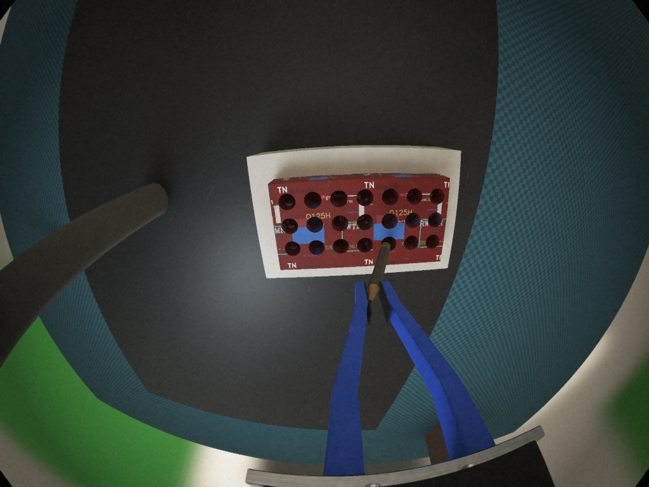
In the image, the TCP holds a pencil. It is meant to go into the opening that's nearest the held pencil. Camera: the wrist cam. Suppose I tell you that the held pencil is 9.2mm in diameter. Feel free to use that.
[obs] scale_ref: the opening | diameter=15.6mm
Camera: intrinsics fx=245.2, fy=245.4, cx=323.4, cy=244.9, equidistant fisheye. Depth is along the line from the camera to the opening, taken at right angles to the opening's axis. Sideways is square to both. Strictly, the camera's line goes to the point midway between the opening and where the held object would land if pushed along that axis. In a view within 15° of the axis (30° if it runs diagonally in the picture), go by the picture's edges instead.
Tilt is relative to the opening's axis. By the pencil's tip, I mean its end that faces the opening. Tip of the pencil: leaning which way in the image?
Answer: Right
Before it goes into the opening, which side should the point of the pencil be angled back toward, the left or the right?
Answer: It should be angled back toward the left.
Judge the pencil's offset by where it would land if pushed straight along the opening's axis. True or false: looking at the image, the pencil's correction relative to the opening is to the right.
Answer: True
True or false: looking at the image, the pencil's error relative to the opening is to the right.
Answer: False
